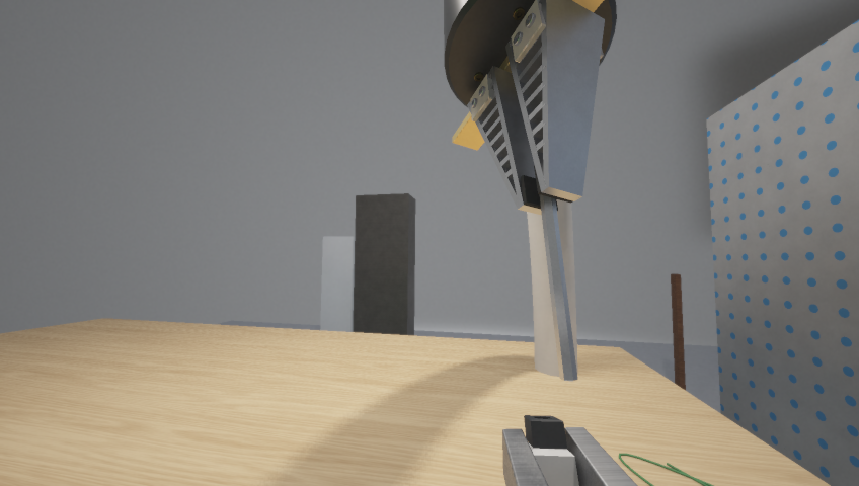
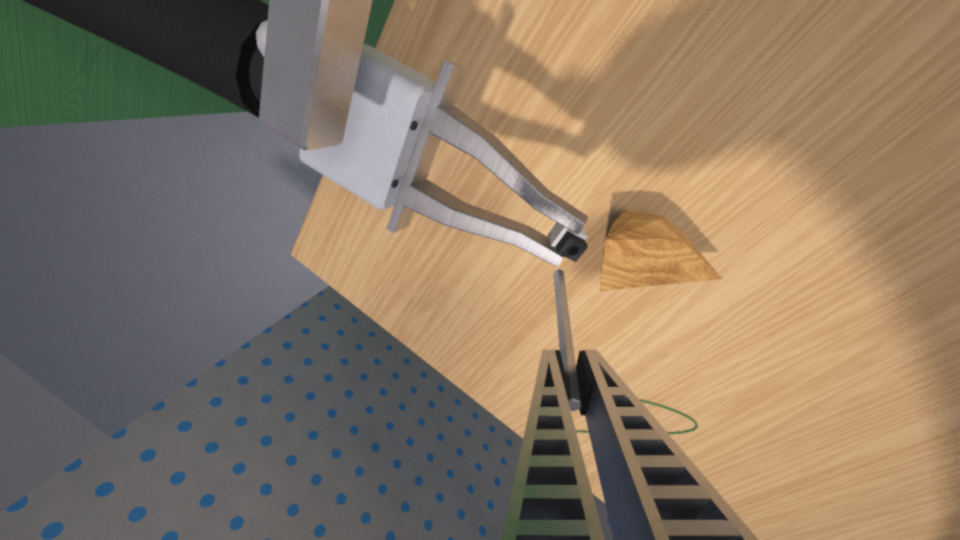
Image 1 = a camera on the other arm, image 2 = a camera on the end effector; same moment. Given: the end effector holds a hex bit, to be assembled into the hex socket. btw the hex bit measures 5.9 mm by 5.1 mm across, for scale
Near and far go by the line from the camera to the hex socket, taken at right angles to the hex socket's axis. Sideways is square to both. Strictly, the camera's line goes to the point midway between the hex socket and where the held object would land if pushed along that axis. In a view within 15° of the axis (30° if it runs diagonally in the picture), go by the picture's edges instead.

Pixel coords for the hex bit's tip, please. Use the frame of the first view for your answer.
(568, 379)
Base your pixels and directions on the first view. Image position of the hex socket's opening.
(542, 417)
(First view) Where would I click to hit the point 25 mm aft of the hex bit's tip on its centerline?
(560, 307)
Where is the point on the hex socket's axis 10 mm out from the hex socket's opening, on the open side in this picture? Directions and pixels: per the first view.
(538, 386)
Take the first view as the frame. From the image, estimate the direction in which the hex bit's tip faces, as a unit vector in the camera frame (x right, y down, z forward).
[0.01, 0.97, -0.25]
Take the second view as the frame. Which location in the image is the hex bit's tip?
(558, 273)
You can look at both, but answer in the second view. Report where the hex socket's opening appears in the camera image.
(573, 250)
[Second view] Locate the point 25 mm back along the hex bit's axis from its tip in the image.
(561, 301)
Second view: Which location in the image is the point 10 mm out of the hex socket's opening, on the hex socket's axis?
(577, 260)
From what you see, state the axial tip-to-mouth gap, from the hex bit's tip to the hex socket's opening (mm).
12.5
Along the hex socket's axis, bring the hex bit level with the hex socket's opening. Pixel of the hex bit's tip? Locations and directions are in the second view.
(554, 260)
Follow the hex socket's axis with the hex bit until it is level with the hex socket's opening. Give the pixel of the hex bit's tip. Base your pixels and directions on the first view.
(575, 420)
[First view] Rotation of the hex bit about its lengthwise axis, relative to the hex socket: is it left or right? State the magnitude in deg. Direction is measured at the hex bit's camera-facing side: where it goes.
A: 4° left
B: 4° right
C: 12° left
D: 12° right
D
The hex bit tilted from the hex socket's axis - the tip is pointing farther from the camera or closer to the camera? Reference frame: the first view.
farther
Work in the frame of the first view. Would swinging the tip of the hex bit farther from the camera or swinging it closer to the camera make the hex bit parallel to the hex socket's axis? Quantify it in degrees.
8° closer
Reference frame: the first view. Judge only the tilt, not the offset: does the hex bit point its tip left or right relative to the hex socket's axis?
left
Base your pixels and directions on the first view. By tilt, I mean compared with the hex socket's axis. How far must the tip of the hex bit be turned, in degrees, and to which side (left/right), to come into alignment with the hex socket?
2 degrees, right
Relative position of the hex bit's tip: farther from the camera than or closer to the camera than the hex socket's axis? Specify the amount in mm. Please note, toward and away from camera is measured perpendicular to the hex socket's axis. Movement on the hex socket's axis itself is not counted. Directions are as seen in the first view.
2.5 mm closer
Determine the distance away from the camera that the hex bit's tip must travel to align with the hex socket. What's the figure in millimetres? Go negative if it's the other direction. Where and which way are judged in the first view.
+2.5
